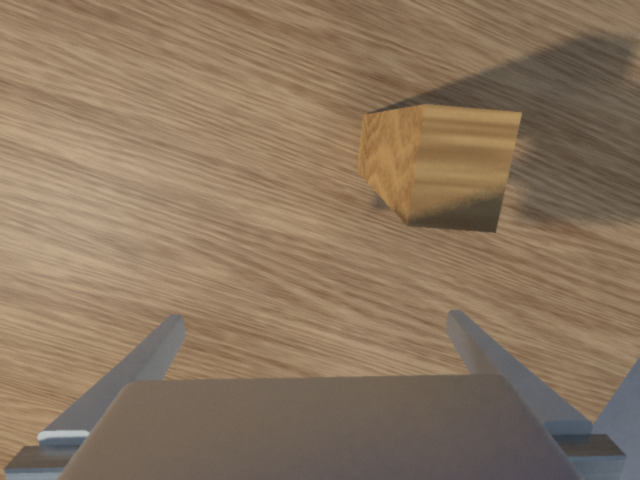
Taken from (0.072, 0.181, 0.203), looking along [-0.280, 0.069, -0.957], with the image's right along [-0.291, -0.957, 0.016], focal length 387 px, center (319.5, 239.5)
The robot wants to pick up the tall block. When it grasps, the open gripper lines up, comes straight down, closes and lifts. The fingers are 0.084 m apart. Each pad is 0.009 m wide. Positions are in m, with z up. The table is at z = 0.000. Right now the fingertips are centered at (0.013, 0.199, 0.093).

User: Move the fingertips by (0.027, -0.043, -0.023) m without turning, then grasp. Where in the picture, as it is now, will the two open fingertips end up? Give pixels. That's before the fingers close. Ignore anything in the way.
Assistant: (291, 193) and (530, 190)

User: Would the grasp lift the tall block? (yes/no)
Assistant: yes

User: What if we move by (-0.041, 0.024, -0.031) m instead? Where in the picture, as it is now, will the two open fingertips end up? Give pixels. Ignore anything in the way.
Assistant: (192, 387) and (386, 383)

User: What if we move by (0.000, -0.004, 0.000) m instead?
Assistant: (196, 322) and (459, 318)

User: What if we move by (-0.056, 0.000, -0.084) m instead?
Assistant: (270, 336) and (417, 333)

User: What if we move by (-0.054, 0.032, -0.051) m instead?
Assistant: (198, 385) and (370, 382)
